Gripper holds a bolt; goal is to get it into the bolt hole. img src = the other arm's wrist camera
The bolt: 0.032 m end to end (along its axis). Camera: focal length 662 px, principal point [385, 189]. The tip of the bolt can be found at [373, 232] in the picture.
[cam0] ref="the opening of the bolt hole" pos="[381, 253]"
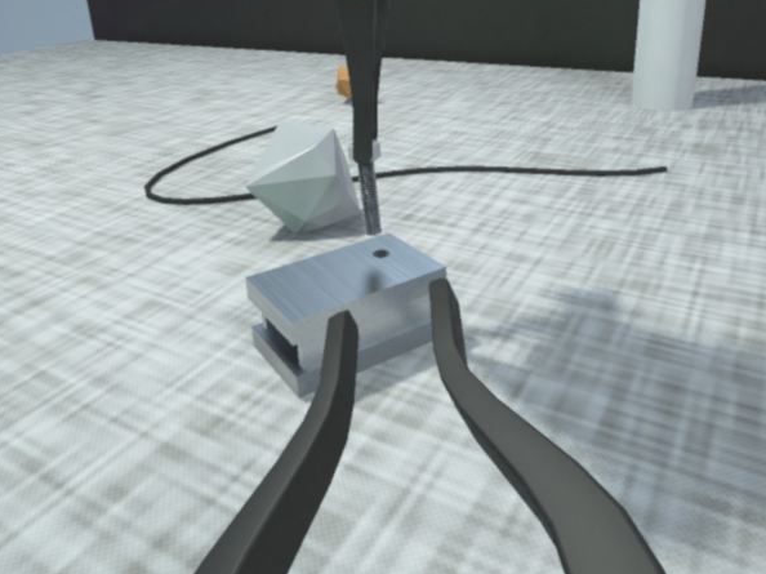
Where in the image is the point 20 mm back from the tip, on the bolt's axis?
[367, 178]
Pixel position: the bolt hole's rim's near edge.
[381, 257]
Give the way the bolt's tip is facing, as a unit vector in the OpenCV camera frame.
[0.10, 0.94, 0.32]
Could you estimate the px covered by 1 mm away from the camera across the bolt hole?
1.3
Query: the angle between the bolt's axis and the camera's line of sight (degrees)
67 degrees
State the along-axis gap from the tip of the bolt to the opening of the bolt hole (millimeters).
8.1 mm
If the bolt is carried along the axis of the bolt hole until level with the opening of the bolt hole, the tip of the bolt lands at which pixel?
[374, 253]
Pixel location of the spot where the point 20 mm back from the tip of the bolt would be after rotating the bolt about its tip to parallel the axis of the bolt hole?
[370, 178]
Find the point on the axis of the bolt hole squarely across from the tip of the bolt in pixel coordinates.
[380, 232]
